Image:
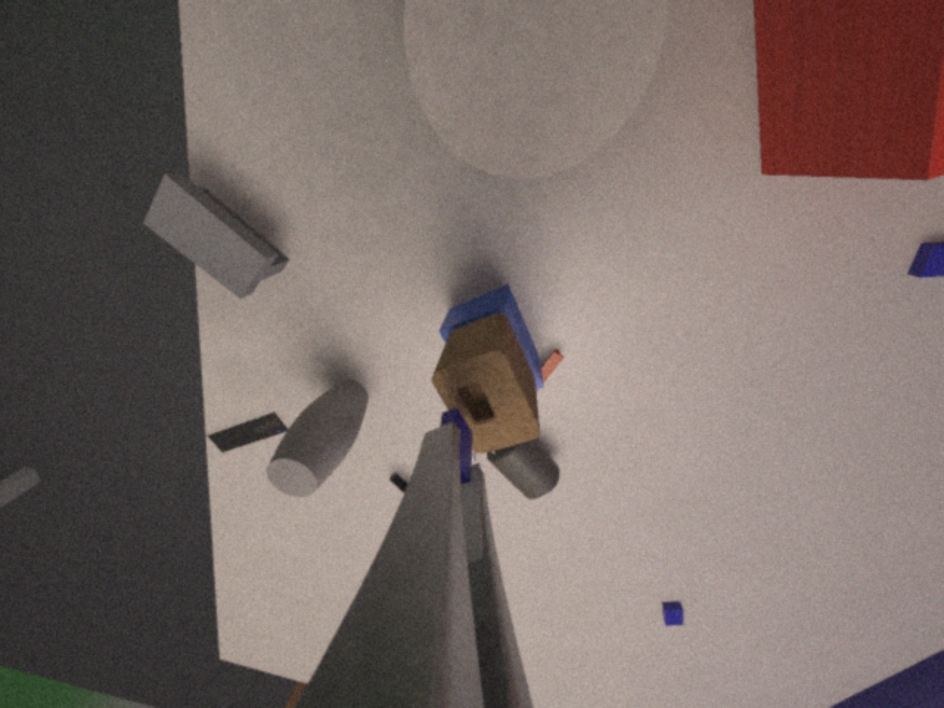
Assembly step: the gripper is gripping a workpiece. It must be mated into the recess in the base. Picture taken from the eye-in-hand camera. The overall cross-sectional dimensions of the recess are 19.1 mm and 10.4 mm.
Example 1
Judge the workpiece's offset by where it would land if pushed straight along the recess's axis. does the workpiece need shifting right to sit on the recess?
yes
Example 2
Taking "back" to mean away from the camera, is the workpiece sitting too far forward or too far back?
too far back
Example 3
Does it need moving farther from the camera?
No.
